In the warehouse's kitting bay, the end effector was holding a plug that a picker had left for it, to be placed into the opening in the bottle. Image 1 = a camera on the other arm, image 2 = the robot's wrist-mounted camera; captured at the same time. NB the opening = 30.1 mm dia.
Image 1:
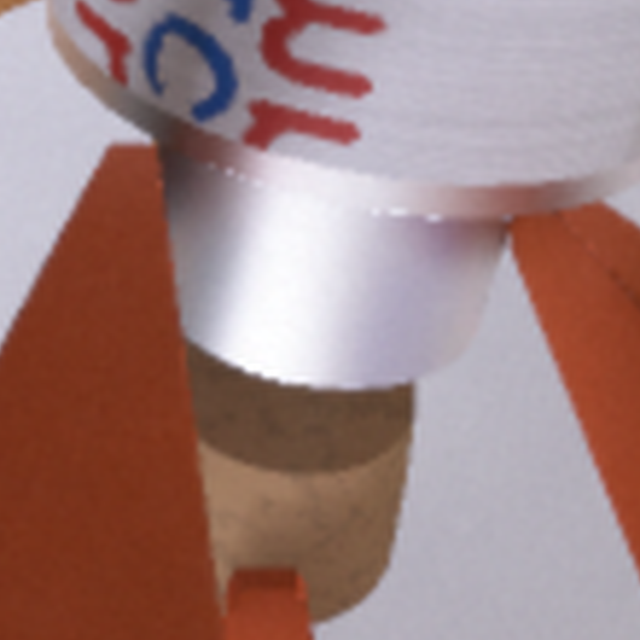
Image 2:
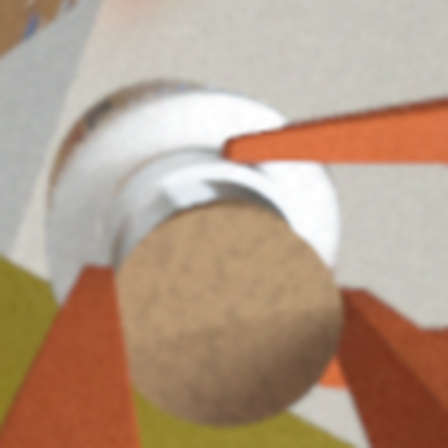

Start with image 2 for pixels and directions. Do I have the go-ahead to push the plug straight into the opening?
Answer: Not yet. Swing the plug's rear end 8 degrees right, pivoting on its leading end. Then slide it straight in.
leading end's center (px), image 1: x=283, y=371
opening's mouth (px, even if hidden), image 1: x=305, y=275
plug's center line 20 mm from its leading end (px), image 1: x=254, y=494
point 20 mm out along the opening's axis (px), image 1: x=271, y=428
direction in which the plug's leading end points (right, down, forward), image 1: [0.03, -0.75, -0.66]
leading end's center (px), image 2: x=220, y=282
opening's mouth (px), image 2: x=210, y=266
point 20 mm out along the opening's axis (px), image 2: x=228, y=293
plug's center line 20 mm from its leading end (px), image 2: x=221, y=315
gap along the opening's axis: 12 mm
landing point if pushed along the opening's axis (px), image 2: x=209, y=266
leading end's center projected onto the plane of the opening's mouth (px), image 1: x=305, y=274
